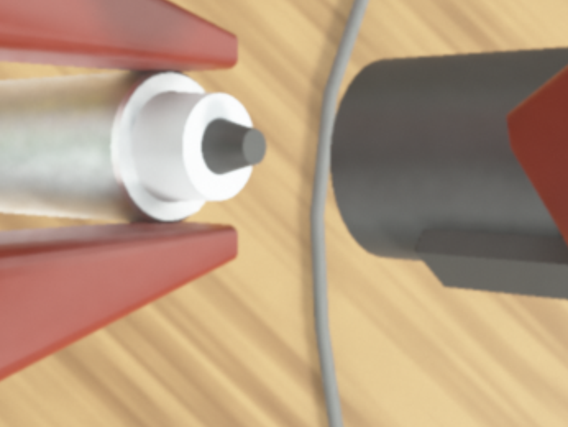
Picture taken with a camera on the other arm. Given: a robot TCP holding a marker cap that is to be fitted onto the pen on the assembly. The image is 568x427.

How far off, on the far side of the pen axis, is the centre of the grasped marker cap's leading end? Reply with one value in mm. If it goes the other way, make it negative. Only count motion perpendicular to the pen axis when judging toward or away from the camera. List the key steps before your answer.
Leading end at (387, 158), pen at (254, 146)
Gap along the axis ≈ 26.3 mm
Pushed straight on, it lands at (202, 156)
Its miss has a component of 52.1 px closer to the camera
Scale that way ≈ 5.37 px/mm
Offset = 52.1 / 5.37 = 9.7 mm
Answer: -9.7
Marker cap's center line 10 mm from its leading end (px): (474, 159)
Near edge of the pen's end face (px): (243, 146)
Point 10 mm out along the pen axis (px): (318, 146)
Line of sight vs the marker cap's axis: 57°
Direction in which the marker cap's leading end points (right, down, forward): [-0.72, 0.02, 0.69]
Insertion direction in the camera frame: [-0.72, 0.02, 0.69]
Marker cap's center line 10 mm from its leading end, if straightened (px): (474, 159)
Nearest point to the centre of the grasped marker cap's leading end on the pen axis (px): (436, 147)
